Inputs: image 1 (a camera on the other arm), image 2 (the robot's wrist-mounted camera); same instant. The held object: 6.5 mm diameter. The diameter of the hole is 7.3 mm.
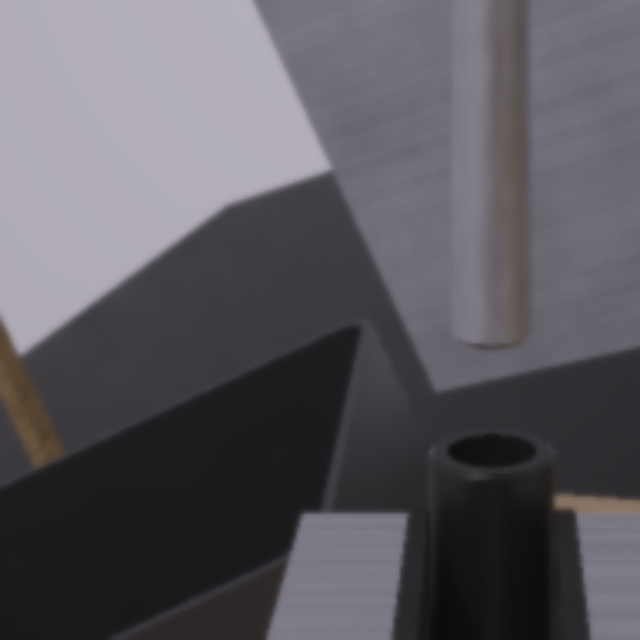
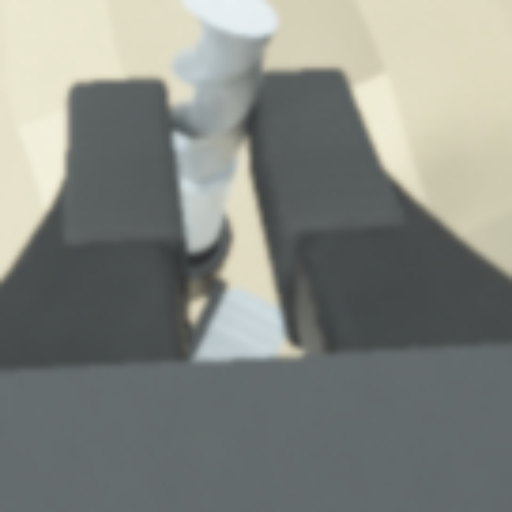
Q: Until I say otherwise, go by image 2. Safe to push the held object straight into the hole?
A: Yes. It's lined up and straight, so push it straight in.
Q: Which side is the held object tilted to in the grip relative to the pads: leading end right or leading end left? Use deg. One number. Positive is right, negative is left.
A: 0
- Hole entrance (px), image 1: (492, 450)
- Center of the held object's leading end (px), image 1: (491, 340)
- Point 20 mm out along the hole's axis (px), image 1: (492, 200)
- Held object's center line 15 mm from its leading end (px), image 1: (491, 153)
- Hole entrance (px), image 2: (188, 235)
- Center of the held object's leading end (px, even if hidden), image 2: (190, 222)
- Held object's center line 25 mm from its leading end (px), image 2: (198, 179)
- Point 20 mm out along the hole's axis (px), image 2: (193, 205)
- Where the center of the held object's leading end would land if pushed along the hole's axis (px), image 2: (188, 234)
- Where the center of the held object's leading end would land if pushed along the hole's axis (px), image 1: (491, 450)
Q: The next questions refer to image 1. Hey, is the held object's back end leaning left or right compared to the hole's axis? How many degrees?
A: 0°
